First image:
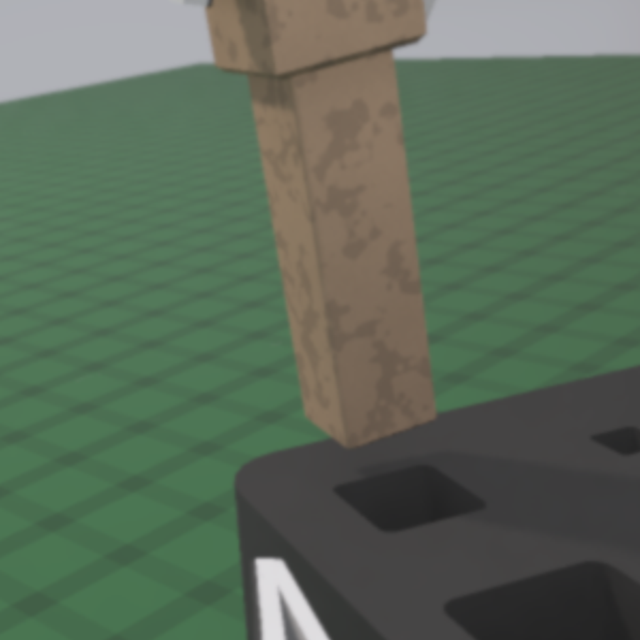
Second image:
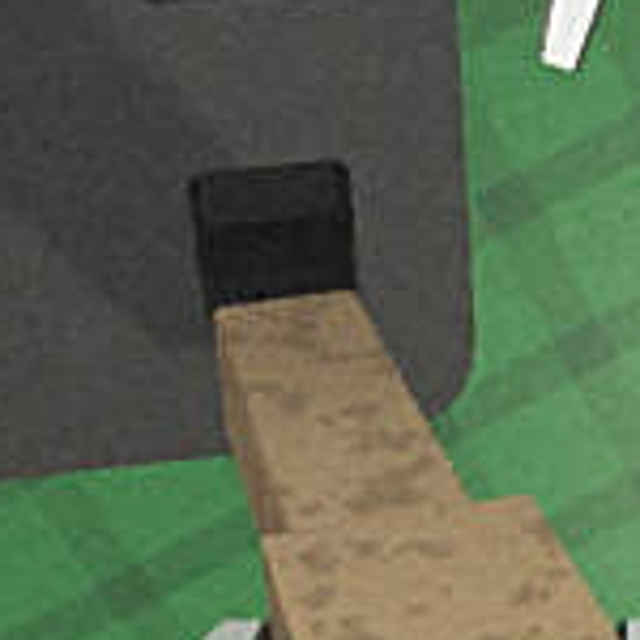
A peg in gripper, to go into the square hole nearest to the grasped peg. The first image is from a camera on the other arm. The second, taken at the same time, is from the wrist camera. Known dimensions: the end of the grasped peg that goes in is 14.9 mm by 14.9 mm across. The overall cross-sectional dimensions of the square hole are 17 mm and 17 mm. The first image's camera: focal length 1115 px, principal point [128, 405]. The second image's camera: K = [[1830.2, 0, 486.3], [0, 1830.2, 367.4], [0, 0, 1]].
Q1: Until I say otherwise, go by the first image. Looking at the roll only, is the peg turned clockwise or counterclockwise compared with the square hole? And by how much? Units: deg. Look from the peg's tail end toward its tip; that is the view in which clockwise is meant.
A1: clockwise, 1°

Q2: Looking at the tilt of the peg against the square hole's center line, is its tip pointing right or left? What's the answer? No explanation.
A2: right

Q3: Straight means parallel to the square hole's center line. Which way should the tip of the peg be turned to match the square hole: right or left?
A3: Left

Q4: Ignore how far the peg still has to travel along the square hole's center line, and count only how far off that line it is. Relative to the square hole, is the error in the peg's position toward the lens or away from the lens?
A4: Away from the lens

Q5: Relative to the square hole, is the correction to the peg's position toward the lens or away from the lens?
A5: Toward the lens

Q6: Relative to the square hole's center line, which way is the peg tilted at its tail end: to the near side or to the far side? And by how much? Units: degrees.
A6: near side, 3°
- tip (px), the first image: [369, 419]
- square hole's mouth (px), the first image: [407, 496]
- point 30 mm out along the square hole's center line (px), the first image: [403, 299]
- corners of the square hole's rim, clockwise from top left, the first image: [328, 487], [427, 462], [492, 506], [385, 535]
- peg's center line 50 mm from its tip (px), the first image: [321, 86]
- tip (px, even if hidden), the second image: [290, 363]
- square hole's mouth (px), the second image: [275, 241]
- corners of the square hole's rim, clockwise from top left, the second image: [186, 173], [348, 158], [361, 307], [204, 323]
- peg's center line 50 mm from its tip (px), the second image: [392, 602]
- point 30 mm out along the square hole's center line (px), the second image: [290, 352]
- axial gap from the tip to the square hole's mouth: 8.5 mm
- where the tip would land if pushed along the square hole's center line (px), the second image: [286, 331]
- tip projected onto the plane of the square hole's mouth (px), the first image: [371, 470]

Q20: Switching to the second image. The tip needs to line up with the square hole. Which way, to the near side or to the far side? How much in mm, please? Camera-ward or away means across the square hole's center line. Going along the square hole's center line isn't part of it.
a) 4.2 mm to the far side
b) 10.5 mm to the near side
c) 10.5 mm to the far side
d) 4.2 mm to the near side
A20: b

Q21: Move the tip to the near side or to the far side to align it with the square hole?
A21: near side
